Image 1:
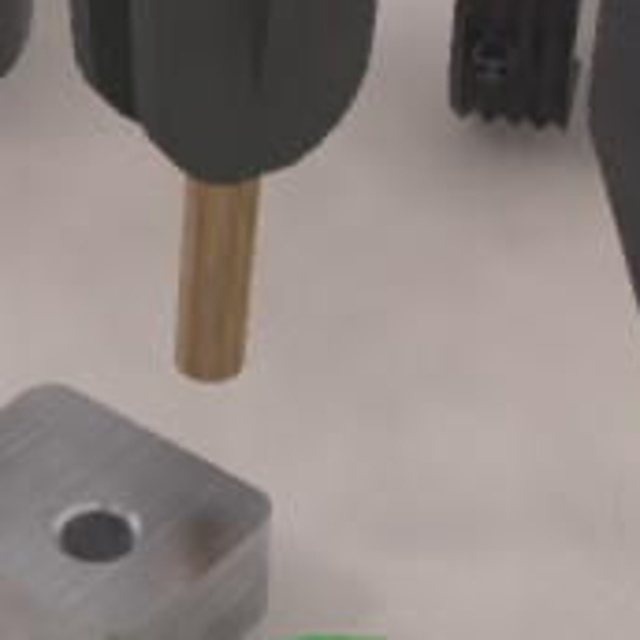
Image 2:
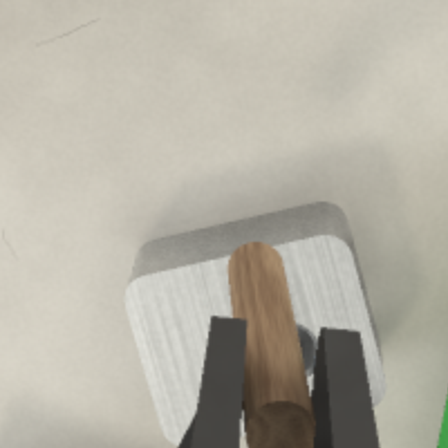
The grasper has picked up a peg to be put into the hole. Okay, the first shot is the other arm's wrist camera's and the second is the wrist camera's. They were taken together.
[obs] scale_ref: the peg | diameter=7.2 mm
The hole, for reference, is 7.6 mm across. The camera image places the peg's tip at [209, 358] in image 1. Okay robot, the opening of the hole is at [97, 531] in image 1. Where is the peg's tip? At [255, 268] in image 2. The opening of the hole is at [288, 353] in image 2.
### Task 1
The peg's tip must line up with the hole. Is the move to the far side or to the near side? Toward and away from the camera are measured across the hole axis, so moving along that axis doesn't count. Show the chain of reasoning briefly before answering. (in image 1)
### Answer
Image 1: tip at [209, 358], hole at [97, 531]
Image 2: tip at [255, 268], hole at [288, 353]
Let g be the gap along the axis, d the offset away from image 1's camera, and s the offset to the right in image 1
s ≈ 11.1 mm
In image 1 it looks 17.4 mm out along the axis: 0.74 g + 0.67 d - 0.02 s = 17.4
In image 2 it looks -10.4 mm out along the axis: 0.43 g - 0.54 d - 0.72 s = -10.4
Solving: g = 11.5 mm, d = 13.6 mm
So: Near side
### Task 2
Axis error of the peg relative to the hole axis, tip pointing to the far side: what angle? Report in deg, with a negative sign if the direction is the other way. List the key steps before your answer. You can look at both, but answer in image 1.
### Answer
If it were straight, the peg would be seen about 52° from end-on
It's seen about 47° from end-on
Its tail end leans 52 - 47 = 5° to the near side, so its tip points to the far side
So: 5
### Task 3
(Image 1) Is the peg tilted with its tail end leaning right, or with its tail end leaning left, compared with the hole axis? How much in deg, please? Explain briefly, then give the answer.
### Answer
Tip at [209, 358]
20 mm back along its center line: [220, 208]
If it were straight, that would be at [213, 198]
The difference has a component of 7.0 px right
At about 10.25 px/mm, that's 7.0 / 10.25 = 0.7 mm
Its tail end leans asin(0.7 / 20) = 2° that way, so its tip points left
So: 2° right
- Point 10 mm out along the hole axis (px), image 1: [96, 455]
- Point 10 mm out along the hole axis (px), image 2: [288, 387]
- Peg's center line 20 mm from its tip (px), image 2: [266, 340]
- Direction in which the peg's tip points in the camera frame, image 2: [0.00, -0.18, 0.98]
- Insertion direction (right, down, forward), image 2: [0.08, -0.16, 0.98]
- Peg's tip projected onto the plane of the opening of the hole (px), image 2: [257, 235]
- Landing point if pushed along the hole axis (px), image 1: [206, 444]
